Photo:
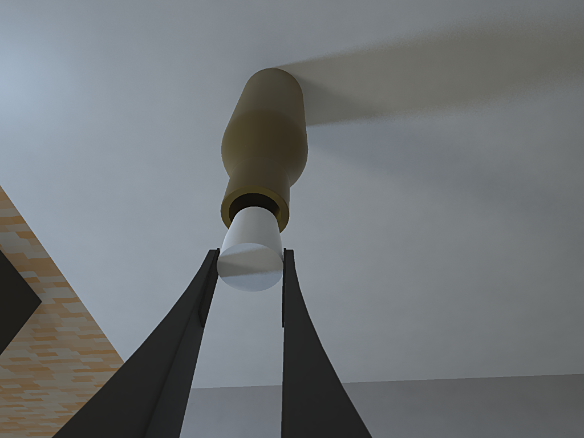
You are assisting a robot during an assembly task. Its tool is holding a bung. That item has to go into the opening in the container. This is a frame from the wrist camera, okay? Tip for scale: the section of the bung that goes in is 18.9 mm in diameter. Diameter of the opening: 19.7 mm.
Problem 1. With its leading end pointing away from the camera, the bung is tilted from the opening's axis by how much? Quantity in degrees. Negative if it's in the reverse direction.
+1

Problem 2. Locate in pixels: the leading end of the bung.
x=255, y=225

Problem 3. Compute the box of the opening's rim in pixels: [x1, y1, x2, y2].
[228, 193, 281, 235]

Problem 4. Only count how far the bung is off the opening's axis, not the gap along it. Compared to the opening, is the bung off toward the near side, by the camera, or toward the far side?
Toward the near side, 1 mm.

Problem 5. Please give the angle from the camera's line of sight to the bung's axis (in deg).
36

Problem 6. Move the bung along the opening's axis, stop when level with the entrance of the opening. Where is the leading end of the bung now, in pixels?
x=257, y=213

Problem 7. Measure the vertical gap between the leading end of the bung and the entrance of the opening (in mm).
7

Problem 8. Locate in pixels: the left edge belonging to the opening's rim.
x=228, y=211

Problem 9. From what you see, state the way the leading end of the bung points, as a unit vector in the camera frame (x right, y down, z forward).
[-0.02, -0.57, 0.82]

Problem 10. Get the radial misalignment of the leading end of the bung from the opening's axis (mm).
1

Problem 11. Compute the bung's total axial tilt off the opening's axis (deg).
2
